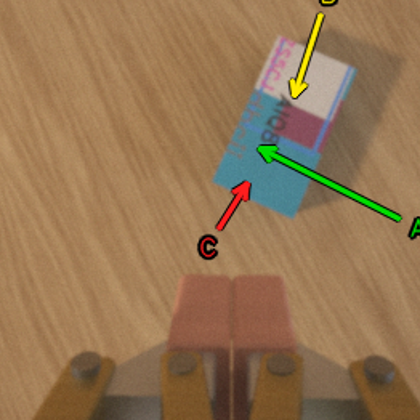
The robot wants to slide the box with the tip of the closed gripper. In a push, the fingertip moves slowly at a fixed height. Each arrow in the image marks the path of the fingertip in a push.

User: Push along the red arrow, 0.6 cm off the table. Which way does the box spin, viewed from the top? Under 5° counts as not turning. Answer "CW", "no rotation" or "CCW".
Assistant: no rotation
